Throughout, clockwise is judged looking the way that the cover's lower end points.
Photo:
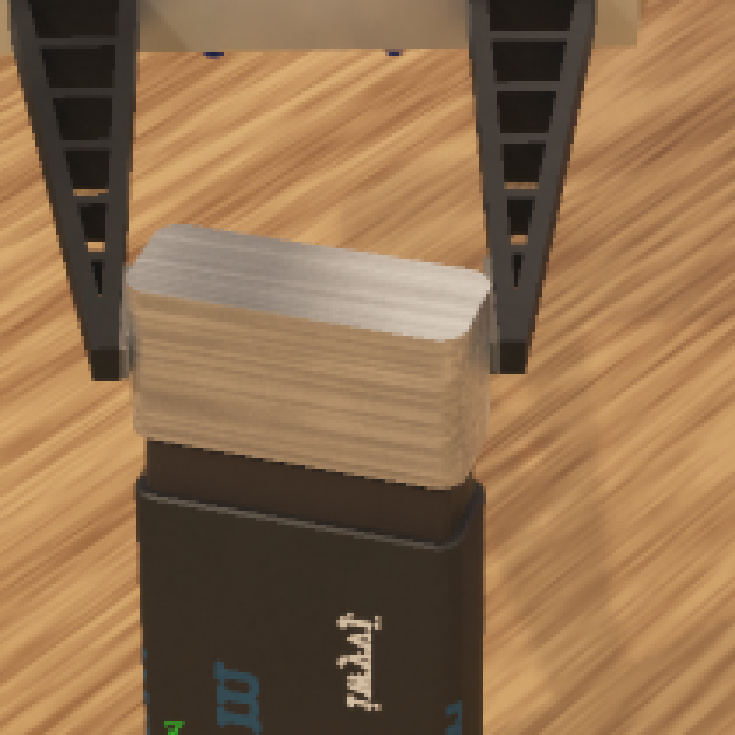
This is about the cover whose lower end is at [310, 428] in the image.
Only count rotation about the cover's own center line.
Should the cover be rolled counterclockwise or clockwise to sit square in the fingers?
counterclockwise
